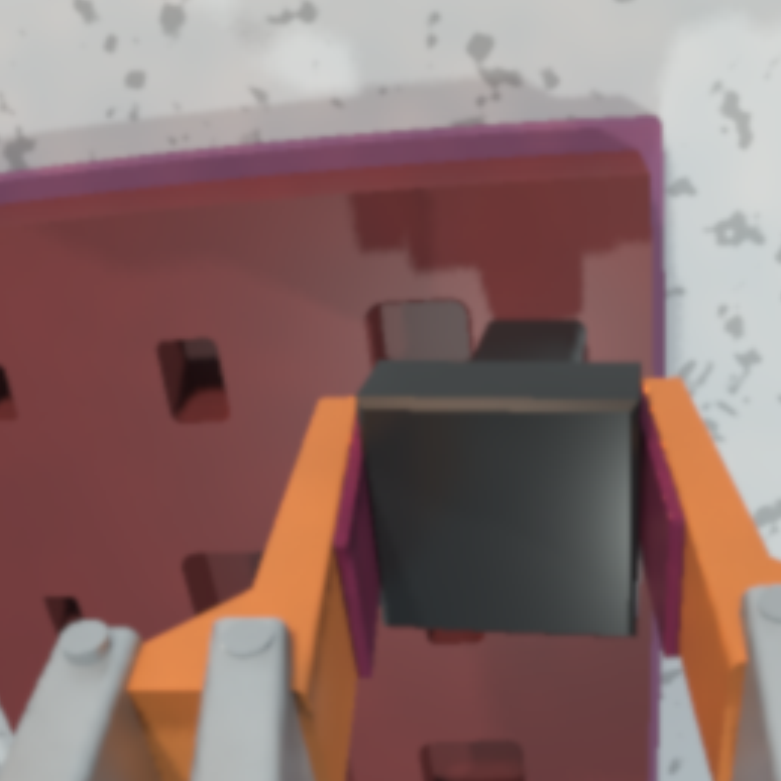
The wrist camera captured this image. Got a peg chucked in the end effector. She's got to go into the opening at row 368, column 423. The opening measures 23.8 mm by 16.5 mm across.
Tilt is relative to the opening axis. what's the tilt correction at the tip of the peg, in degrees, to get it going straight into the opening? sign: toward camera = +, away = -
+3°
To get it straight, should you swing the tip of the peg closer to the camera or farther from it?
closer
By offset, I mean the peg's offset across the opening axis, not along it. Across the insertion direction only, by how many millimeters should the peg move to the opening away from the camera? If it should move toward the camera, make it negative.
+9.4 mm
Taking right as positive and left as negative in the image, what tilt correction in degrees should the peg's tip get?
-8°
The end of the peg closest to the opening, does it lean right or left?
It leans right.
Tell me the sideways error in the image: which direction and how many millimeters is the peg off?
Right, 18.4 mm
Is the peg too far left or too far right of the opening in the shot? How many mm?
Right, 18.4 mm
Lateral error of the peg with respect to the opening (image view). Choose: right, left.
Right
